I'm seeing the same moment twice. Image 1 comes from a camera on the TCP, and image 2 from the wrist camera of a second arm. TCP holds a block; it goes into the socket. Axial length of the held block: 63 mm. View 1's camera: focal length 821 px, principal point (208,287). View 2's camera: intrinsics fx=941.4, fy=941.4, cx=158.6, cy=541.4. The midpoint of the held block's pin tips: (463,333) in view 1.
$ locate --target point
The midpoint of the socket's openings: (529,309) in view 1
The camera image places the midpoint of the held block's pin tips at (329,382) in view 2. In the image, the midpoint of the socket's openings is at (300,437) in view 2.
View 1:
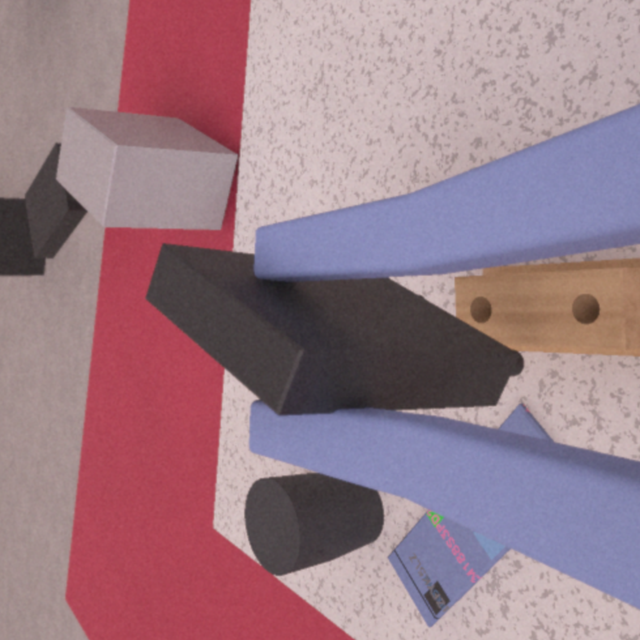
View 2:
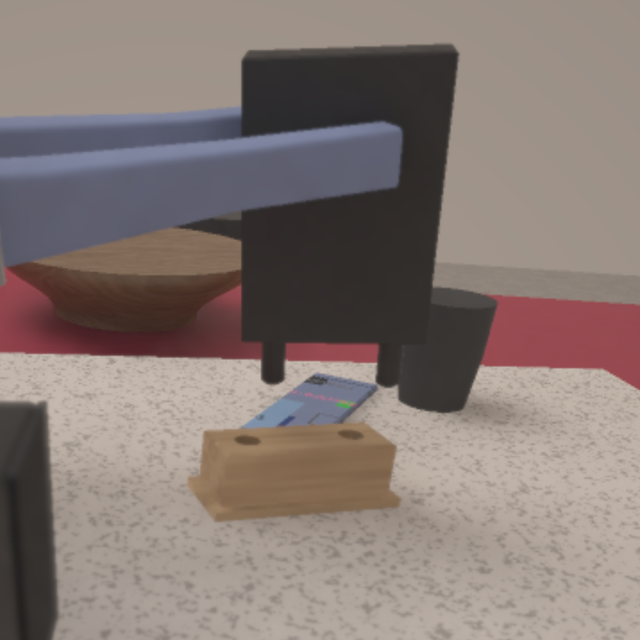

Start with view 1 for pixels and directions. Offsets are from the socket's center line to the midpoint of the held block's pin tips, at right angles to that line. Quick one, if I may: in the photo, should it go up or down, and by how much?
Up, 3.9 mm

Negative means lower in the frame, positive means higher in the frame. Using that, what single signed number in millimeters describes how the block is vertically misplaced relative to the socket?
-3.9 mm

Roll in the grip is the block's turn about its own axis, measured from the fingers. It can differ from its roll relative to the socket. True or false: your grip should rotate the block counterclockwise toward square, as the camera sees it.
True

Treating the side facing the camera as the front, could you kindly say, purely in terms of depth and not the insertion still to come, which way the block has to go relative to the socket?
Toward the front

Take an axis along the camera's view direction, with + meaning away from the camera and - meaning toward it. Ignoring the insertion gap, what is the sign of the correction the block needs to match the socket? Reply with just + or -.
-

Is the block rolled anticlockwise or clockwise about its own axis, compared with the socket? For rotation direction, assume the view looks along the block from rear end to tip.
Clockwise

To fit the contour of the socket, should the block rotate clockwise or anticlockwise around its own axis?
Anticlockwise

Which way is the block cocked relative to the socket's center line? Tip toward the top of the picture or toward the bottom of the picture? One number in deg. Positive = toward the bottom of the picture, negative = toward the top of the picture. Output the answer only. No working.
4

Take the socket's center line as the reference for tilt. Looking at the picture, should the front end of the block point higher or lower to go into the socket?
higher

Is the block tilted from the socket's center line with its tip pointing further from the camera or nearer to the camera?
Further

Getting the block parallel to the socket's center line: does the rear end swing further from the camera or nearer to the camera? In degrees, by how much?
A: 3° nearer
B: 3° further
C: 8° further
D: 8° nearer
C
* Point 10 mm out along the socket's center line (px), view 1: (494,311)
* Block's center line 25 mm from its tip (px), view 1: (380,329)
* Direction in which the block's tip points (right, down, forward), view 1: [0.78, 0.06, 0.62]
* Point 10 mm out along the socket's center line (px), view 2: (306,392)
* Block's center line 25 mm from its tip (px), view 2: (336,265)
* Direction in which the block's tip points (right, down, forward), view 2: [0.05, 0.83, 0.56]
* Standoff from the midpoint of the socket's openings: 10.4 mm
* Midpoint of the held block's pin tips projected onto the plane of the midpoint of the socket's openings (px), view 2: (322,428)
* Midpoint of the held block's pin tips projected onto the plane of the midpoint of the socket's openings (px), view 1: (499,331)

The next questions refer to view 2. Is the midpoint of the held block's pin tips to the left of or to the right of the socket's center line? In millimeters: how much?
4.5 mm right

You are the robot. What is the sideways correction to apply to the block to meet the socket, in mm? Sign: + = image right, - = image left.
-4.5 mm
